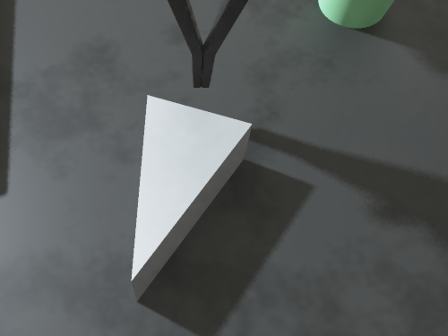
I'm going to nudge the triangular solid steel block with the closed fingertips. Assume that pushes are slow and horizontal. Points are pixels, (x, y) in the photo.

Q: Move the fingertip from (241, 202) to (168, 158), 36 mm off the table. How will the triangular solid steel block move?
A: It slides along with almost no turn.
